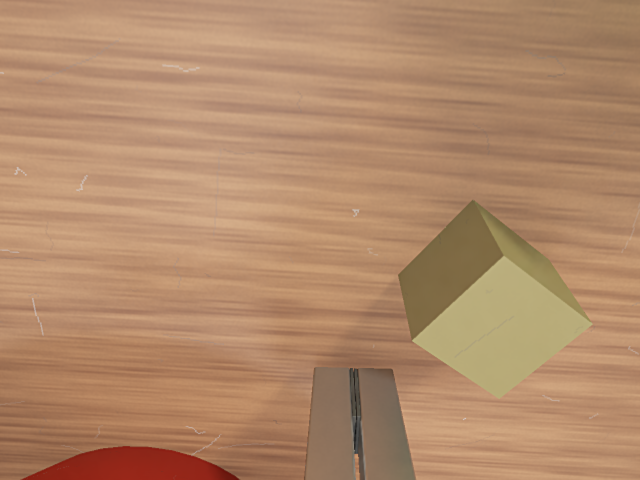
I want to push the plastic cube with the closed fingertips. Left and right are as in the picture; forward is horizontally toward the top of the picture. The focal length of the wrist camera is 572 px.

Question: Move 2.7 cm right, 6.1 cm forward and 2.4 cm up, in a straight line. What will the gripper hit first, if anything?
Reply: The plastic cube
